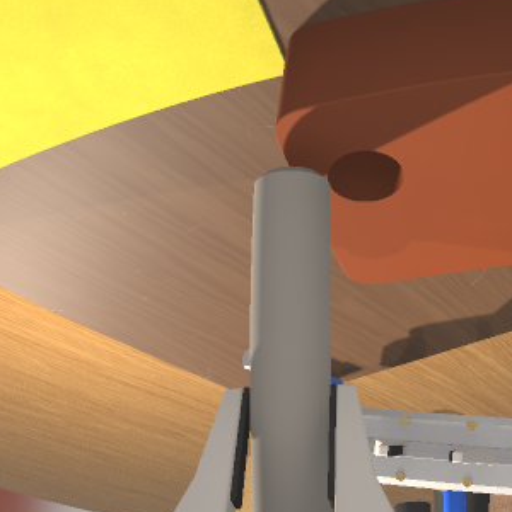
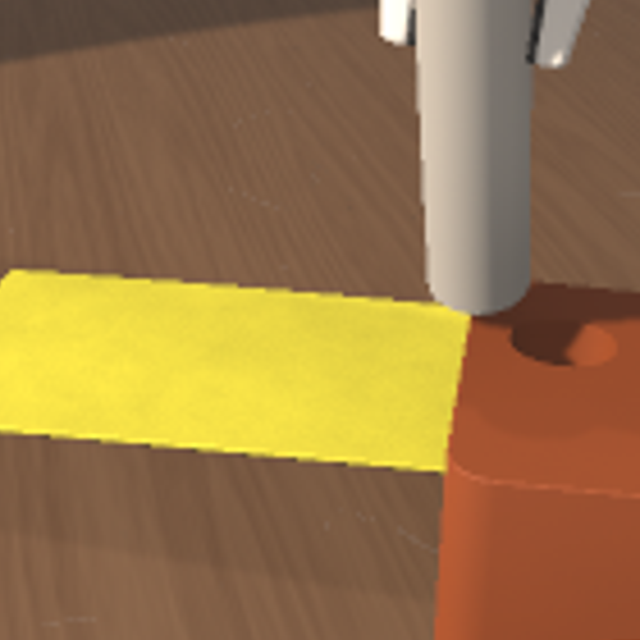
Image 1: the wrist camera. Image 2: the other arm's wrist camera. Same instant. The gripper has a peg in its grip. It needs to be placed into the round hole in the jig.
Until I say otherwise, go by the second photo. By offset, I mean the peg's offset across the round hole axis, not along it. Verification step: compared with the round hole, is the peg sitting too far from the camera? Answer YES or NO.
YES

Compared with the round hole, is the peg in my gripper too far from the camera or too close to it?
It's too far from the camera.

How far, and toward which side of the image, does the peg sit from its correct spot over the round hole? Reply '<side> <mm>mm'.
left 15.4mm

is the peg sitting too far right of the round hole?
no

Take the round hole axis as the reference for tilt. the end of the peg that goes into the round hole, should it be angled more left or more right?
left

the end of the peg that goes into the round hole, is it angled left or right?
right

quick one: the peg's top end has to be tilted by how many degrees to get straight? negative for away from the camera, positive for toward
-19°
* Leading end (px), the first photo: [292, 178]
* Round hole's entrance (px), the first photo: [365, 177]
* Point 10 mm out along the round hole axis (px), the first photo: [366, 208]
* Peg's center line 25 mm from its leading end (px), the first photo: [290, 281]
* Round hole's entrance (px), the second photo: [563, 342]
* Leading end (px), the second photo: [479, 288]
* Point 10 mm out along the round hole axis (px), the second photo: [569, 288]
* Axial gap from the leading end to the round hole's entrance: 0.0045 m
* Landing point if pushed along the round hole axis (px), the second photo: [477, 311]
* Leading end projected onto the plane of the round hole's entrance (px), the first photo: [293, 164]

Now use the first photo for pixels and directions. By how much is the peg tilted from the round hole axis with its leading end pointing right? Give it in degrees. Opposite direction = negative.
-1
